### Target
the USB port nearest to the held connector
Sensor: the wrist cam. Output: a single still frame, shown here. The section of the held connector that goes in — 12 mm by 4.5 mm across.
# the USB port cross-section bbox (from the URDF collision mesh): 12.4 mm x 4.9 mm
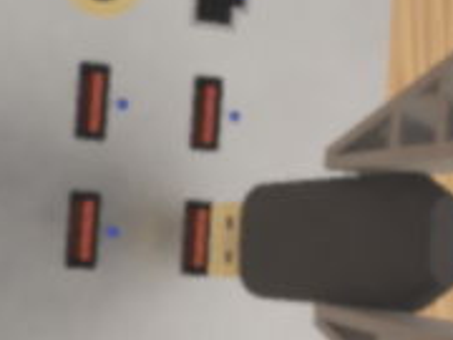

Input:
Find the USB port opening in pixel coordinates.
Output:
(197, 238)
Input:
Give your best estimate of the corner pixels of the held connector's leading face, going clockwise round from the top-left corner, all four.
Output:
(211, 202), (235, 204), (231, 278), (208, 277)
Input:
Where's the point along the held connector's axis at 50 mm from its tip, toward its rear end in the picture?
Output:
(450, 241)
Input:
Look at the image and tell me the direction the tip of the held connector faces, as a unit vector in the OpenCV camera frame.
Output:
[-0.42, 0.04, 0.91]
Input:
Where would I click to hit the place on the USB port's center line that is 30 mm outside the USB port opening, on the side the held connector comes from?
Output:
(274, 245)
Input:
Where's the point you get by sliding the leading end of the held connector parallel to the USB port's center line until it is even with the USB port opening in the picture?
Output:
(197, 238)
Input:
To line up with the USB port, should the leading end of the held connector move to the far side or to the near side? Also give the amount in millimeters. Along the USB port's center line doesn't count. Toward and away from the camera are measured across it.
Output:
0 mm
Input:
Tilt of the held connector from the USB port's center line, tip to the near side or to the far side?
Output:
near side
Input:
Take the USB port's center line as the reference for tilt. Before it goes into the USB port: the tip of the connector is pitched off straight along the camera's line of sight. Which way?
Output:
Toward the lens
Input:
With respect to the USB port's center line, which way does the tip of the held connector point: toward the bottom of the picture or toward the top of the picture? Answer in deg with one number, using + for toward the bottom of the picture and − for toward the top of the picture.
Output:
+3
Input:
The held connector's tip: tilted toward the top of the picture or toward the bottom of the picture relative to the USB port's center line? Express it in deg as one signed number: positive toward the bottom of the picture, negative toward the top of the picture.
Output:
+3
